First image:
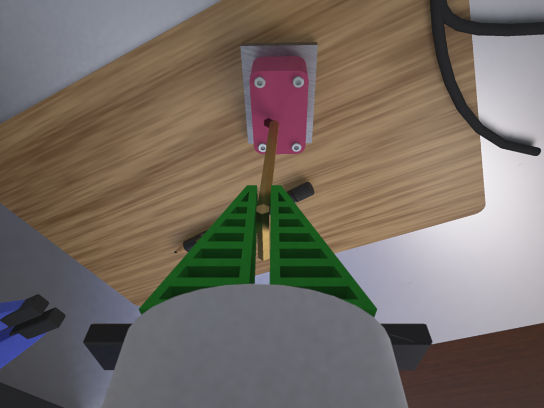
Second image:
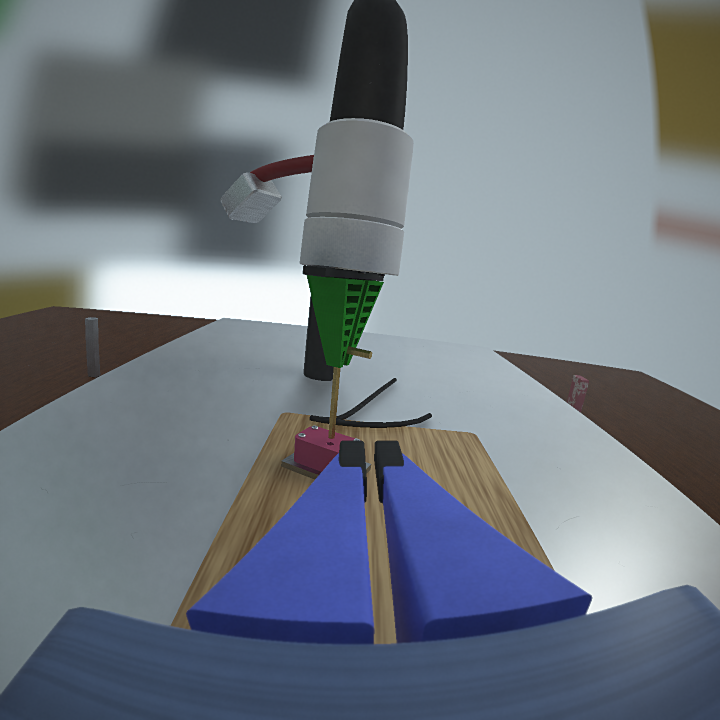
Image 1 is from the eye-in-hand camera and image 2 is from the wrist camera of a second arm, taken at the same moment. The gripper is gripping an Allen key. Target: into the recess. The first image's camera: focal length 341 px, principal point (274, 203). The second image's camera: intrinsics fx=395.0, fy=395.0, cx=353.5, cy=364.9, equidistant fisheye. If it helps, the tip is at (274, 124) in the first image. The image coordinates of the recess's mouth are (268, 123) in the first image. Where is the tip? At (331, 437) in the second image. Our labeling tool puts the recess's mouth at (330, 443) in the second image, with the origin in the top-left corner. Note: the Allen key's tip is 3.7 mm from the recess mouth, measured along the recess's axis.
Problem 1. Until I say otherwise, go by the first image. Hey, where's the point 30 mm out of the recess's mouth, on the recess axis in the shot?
(266, 151)
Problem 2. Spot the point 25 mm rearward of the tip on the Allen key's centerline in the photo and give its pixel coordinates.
(271, 148)
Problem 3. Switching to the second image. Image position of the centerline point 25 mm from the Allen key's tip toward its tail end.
(333, 408)
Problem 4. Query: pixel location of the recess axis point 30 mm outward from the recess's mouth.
(333, 408)
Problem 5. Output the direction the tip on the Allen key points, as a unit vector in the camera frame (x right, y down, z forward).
[-0.09, 0.95, 0.30]
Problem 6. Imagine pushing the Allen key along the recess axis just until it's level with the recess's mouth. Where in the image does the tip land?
(330, 441)
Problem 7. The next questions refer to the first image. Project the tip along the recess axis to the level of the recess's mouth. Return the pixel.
(274, 121)
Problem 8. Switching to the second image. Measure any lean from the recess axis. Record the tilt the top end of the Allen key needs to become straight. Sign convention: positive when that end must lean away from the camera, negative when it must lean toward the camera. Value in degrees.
2.5°
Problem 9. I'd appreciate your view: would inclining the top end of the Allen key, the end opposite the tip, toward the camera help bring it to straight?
No
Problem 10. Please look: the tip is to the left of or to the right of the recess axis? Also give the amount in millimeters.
0.5 mm right
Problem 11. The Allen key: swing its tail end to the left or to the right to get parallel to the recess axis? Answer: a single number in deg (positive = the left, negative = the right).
-1.1
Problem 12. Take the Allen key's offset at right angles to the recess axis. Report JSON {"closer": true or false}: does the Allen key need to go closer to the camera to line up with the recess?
{"closer": true}
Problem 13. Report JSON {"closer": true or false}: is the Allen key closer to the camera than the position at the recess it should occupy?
{"closer": false}
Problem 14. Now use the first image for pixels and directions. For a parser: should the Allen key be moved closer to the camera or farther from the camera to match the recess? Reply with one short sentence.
It should be moved farther from the camera.
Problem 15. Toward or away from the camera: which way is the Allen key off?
Toward the camera
